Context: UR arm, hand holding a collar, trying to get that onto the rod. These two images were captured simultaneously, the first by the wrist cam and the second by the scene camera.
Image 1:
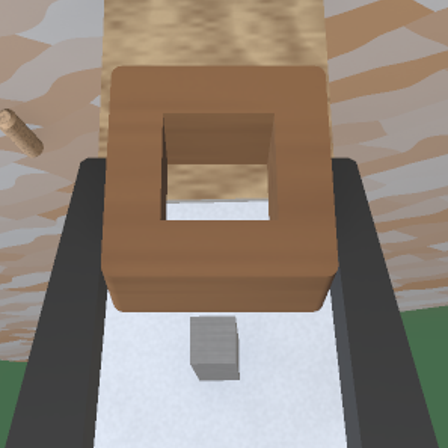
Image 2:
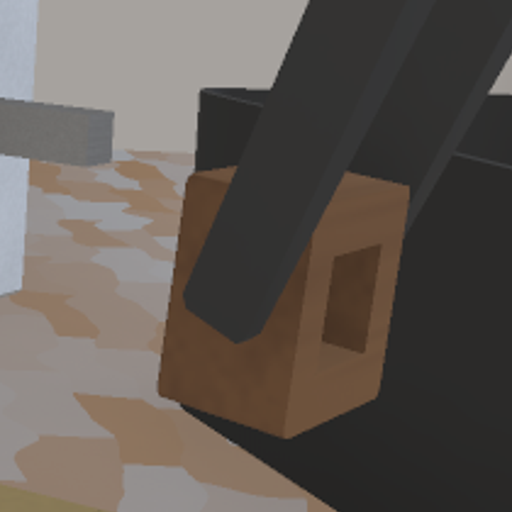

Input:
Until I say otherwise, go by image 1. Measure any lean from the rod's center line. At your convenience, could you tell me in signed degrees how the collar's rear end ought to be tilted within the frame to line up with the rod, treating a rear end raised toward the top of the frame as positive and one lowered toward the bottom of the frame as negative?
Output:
-5°
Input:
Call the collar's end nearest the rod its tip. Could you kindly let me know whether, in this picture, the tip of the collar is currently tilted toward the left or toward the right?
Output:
The tip is tilted toward the left.
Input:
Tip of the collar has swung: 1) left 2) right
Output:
1
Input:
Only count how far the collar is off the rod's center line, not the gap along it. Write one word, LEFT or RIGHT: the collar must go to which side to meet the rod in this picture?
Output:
LEFT
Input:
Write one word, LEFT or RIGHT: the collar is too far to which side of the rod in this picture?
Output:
RIGHT
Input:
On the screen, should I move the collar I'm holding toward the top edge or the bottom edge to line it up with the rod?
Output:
bottom
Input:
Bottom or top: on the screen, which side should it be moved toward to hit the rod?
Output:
bottom
